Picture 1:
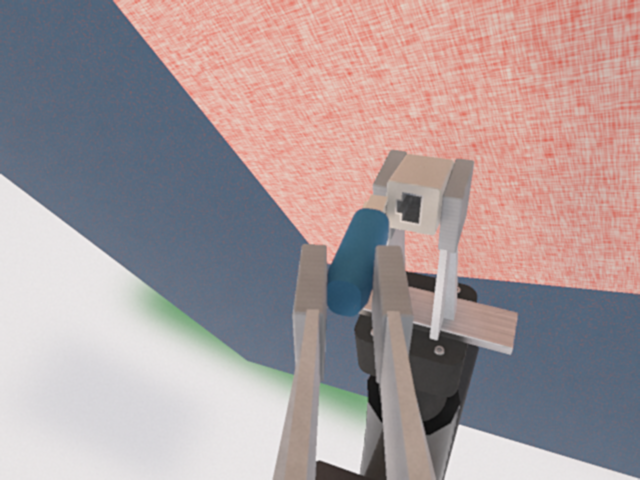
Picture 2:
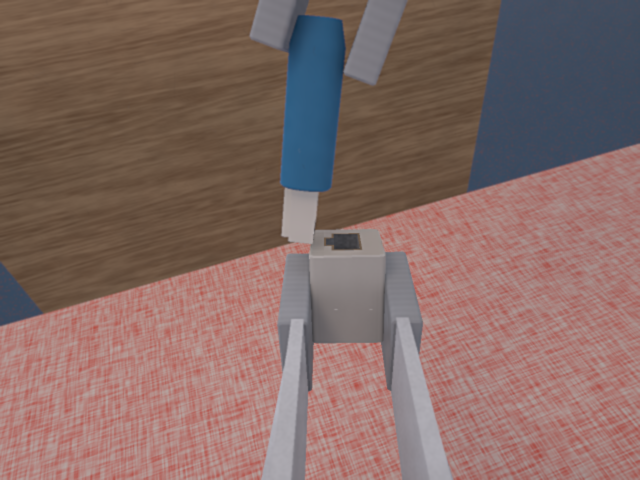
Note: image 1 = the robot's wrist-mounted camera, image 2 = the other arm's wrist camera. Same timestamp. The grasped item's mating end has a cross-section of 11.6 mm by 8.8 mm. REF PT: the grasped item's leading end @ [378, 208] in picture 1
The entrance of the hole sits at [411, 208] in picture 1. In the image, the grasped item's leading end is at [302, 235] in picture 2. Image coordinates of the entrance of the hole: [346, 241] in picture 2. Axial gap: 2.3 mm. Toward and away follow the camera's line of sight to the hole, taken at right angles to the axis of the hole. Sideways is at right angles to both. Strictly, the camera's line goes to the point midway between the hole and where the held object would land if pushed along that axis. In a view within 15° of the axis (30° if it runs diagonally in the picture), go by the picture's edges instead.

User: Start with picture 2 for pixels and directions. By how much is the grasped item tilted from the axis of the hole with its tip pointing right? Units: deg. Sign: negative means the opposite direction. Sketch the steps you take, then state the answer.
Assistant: Tip at [302, 235]
50 mm back along its center line: [318, 42]
If it were straight, that would be at [293, 41]
The difference has a component of 25.0 px right
At about 4.13 px/mm, that's 25.0 / 4.13 = 6.1 mm
Its tail end leans asin(6.1 / 50) = 7° that way, so its tip points left
So: -7
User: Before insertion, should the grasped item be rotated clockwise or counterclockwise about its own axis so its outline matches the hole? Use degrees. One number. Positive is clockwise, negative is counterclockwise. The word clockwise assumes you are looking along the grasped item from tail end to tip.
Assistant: -1
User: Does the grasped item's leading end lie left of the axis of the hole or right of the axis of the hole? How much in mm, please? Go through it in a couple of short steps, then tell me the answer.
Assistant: Tip at [302, 235], hole at [346, 241]
Gap along the axis ≈ 2.3 mm
Pushed straight in, it lands at [302, 243]
Its miss has a component of 43.8 px left
Scale that way ≈ 3.53 px/mm
Offset = 43.8 / 3.53 = 12.4 mm
So: 12.4 mm left
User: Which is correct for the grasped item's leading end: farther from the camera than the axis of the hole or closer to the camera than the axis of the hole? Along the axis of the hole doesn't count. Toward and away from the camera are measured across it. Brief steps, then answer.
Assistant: Picture 2: tip at [302, 235], hole at [346, 241]
Picture 1: tip at [378, 208], hole at [411, 208]
Let g be the gap along the axis, d the offset away from picture 2's camera, and s the offset to the right in picture 2
s ≈ -12.4 mm
In picture 2 it looks 1.7 mm out along the axis: 0.93 g + 0.36 d + 0.02 s = 1.7
In picture 1 it looks 5.5 mm out along the axis: 0.53 g - 0.79 d - 0.3 s = 5.5
Solving: g = 2.4 mm, d = -0.7 mm
So: closer
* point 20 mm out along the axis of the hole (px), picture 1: [396, 235]
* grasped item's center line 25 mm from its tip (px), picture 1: [364, 243]
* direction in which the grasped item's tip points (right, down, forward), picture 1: [0.29, -0.54, 0.79]
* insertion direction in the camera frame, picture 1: [0.40, -0.52, 0.75]
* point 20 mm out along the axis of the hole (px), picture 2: [345, 171]
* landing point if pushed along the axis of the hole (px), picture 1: [380, 205]
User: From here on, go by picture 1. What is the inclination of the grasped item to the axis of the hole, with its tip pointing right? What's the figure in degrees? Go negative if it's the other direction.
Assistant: -6
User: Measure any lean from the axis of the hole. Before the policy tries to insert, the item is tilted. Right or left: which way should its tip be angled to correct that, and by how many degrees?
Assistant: Right, 6 degrees
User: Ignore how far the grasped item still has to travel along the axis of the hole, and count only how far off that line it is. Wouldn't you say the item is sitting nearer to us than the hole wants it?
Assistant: No
